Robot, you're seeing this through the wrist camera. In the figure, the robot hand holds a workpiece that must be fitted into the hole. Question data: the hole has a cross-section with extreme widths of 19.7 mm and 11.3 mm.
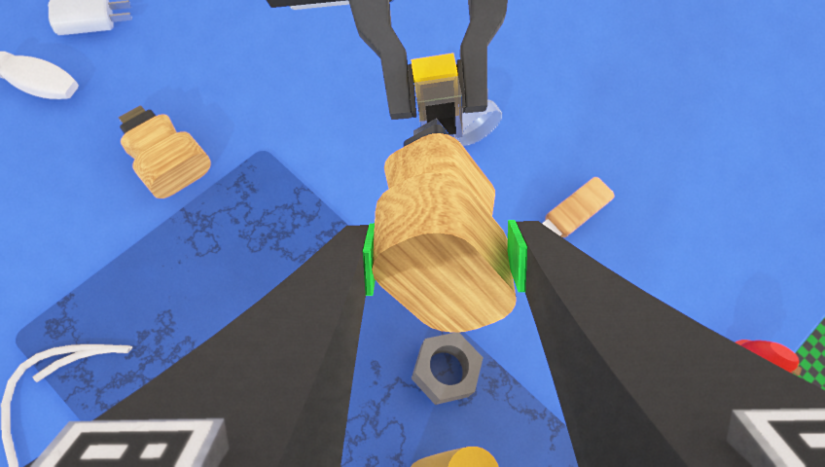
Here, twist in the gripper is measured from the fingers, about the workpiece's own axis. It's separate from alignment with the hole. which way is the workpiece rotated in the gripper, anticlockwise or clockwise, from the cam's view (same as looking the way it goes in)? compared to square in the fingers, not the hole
anticlockwise
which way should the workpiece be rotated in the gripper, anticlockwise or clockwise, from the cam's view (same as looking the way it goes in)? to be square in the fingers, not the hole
clockwise
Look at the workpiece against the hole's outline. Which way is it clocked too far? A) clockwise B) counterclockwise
B
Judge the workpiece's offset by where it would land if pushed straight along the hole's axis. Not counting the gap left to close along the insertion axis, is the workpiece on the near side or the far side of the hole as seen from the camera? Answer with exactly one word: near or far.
near
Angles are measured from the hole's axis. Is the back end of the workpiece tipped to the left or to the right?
left
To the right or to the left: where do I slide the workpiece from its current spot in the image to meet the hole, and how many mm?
To the right, 2.2 mm
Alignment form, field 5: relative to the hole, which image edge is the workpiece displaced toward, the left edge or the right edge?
Left edge
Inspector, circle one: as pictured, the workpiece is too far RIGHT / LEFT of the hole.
Left
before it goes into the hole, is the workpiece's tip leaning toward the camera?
no
